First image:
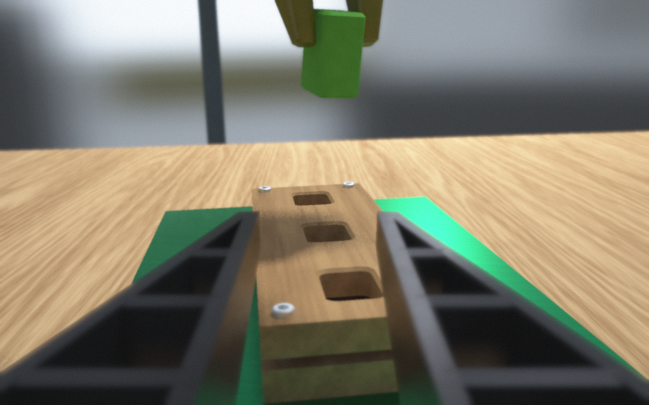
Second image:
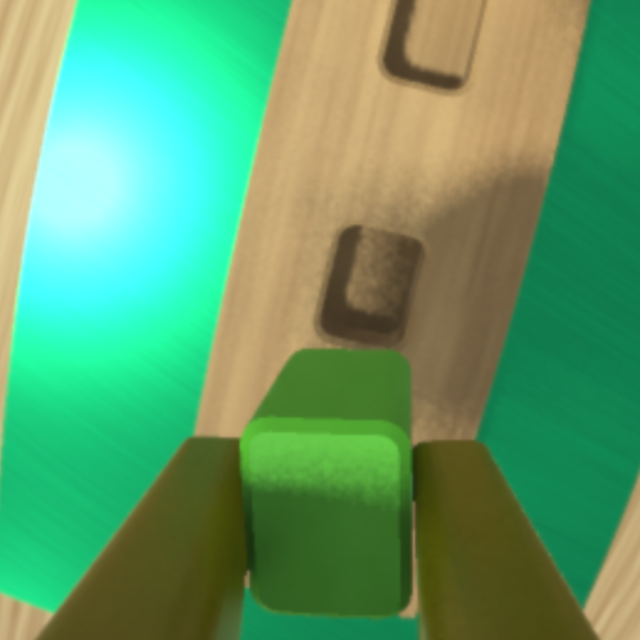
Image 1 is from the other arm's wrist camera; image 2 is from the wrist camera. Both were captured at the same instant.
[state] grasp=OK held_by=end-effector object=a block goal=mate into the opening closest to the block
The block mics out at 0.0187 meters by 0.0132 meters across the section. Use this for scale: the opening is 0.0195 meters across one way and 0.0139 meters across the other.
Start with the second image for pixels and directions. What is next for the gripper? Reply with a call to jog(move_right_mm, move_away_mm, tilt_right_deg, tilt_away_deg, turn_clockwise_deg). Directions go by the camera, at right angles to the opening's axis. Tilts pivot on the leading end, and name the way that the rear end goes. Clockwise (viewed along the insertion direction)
jog(2.8, -3.0, 4, 7, 14)
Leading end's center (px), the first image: (328, 93)
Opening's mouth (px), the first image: (326, 231)
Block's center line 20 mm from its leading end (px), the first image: (333, 25)
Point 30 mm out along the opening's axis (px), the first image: (324, 137)
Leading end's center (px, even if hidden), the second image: (349, 428)
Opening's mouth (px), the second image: (371, 289)
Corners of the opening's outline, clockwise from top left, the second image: (343, 222), (429, 242), (400, 353), (315, 334)
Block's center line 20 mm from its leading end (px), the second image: (331, 507)
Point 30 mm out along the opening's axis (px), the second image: (374, 359)
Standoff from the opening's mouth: 43.2 mm
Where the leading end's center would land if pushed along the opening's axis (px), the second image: (353, 307)
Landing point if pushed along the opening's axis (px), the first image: (331, 227)
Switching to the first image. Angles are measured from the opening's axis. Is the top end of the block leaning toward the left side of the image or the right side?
Right side
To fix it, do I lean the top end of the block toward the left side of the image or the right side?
Left side
